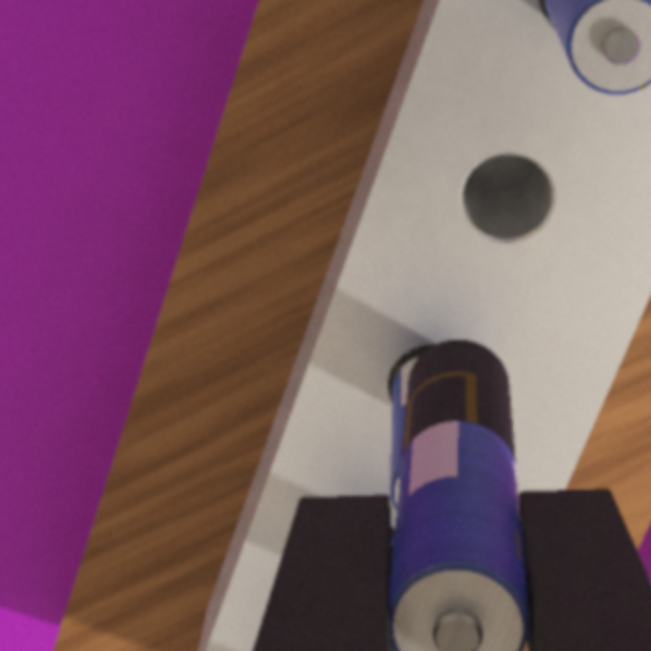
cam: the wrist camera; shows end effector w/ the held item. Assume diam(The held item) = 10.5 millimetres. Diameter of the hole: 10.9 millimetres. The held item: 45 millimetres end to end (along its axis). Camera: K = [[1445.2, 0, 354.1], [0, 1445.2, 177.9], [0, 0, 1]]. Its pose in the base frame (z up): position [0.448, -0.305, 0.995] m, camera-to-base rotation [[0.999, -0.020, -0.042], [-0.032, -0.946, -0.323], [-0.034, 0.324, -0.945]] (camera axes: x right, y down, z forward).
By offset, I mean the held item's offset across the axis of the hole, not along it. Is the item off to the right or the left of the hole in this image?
The left
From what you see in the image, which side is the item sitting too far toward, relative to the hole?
The left
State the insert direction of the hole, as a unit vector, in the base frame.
[0.00, 0.00, -1.00]
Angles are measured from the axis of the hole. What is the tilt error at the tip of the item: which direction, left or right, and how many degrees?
Right, 2°
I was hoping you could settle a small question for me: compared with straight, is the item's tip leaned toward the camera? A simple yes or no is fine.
No
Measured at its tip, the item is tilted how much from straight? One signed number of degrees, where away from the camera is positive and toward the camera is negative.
+4°
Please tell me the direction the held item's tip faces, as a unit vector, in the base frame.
[0.04, -0.06, -1.00]
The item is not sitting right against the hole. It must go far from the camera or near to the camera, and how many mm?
Near to the camera, by 8.2 mm.
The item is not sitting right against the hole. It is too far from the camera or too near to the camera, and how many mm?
Too far from the camera, by 8.2 mm.
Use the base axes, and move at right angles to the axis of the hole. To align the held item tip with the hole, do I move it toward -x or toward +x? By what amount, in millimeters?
+x, 7.1 mm
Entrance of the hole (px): [507, 198]
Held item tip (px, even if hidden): [458, 385]
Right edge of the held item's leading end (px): [507, 380]
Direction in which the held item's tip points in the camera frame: [0.07, -0.27, 0.96]
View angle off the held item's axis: 24°
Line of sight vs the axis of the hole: 20°
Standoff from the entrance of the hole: 31.3 mm
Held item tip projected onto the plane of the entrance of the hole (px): [449, 268]
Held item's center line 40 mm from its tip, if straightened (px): [476, 625]
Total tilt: 4°
